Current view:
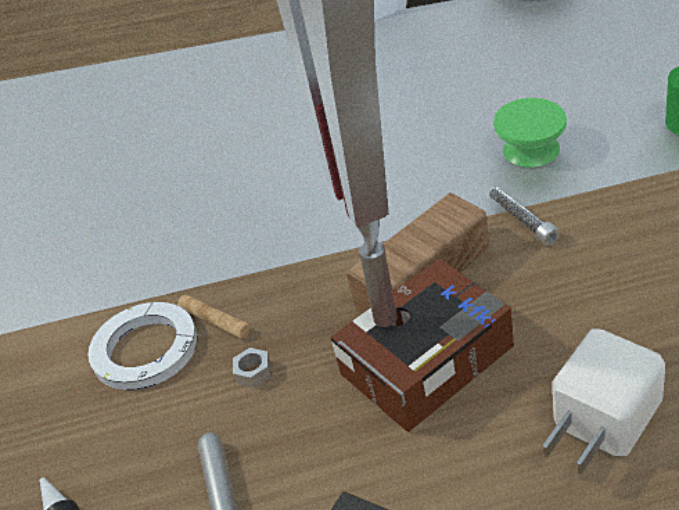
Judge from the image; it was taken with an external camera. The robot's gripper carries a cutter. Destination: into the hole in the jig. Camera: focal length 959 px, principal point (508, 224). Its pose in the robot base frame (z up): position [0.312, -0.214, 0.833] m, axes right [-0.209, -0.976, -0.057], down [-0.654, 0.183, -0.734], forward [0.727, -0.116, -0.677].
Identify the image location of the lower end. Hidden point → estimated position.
(385, 319)

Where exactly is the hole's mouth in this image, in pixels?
(397, 315)

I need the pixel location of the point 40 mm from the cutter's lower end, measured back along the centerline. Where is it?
(370, 240)

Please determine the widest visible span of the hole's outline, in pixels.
24 px

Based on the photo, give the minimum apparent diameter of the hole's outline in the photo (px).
18 px

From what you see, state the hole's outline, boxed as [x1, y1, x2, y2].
[385, 306, 410, 324]

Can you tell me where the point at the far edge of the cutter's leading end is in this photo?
(384, 312)

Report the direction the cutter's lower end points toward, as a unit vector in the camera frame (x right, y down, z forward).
[0.04, 0.73, 0.69]

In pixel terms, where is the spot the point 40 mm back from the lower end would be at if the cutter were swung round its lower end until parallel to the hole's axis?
(368, 239)

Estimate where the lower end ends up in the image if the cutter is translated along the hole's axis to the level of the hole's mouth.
(386, 321)

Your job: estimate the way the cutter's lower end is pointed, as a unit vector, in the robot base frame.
[0.01, 0.01, -1.00]

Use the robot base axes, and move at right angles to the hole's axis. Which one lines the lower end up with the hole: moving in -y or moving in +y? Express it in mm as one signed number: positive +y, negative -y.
-4.6

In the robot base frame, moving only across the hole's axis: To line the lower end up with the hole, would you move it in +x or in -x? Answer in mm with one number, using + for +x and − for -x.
2.1

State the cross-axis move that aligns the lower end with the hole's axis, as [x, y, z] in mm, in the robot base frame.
[2.1, -4.6, 0.0]

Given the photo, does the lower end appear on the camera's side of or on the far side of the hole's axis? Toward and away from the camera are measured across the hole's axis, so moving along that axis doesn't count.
Camera's side
